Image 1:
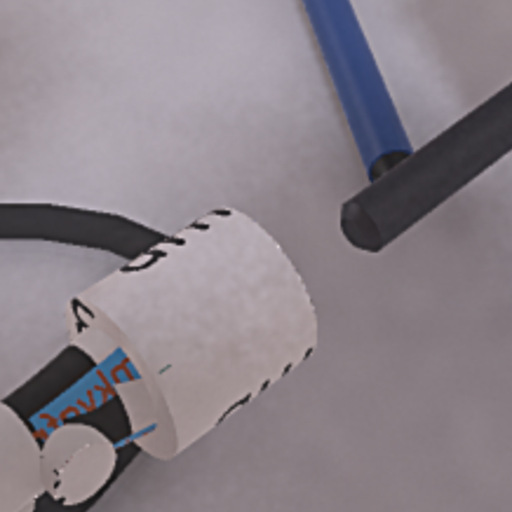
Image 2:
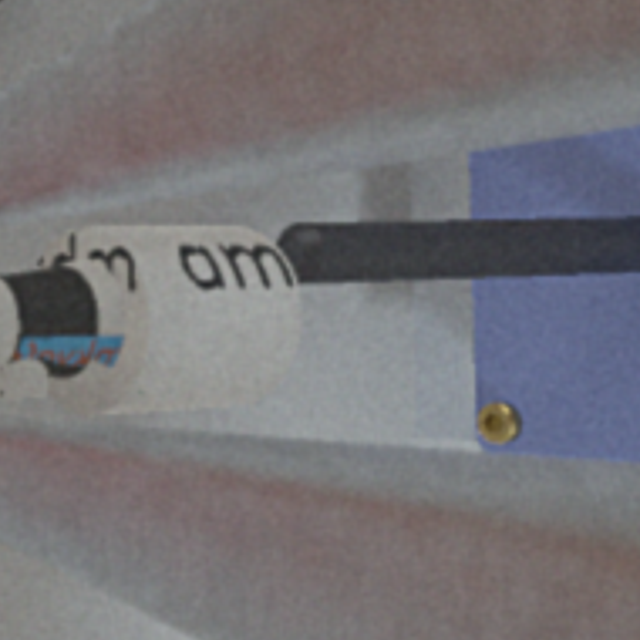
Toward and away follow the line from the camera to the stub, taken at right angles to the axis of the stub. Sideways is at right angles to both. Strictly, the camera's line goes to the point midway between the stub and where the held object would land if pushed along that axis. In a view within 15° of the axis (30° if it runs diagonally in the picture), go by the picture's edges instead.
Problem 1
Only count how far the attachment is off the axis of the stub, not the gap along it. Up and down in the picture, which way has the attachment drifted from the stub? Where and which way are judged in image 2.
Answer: Down

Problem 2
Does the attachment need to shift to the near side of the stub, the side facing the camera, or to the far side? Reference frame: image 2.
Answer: far

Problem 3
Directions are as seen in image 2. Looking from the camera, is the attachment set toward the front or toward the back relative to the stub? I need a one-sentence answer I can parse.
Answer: It is set toward the front.

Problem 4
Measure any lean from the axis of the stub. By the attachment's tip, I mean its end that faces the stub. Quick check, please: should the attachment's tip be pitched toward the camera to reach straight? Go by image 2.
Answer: Yes
